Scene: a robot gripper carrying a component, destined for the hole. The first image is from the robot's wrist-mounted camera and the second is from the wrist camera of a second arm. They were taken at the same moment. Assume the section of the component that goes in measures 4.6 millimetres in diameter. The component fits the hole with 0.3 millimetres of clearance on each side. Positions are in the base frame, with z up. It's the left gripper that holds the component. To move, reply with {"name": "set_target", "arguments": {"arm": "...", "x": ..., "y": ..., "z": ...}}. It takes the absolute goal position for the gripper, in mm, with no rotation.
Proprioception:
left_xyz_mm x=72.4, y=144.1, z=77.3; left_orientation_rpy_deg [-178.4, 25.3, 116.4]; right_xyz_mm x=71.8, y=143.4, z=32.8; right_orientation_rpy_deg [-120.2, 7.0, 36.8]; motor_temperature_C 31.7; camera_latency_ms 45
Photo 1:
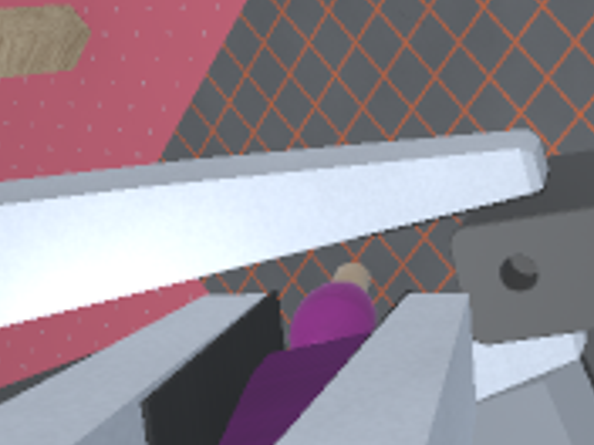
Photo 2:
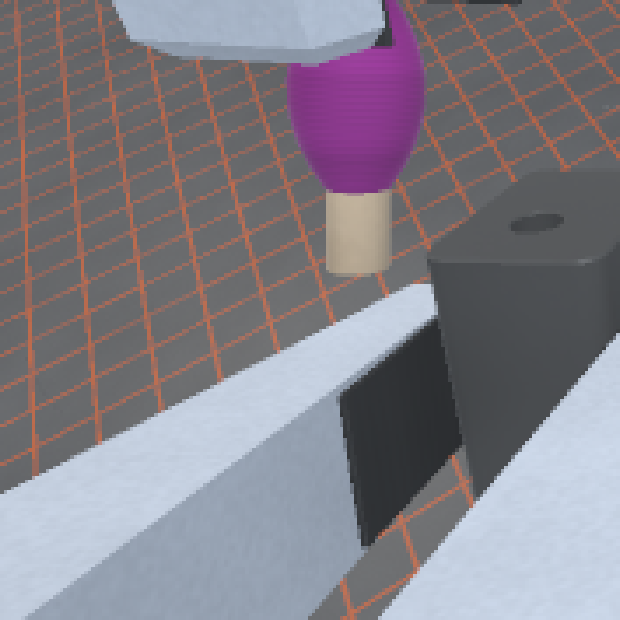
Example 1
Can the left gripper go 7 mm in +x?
{"name": "set_target", "arguments": {"arm": "left", "x": 79.4, "y": 144.1, "z": 77.3}}
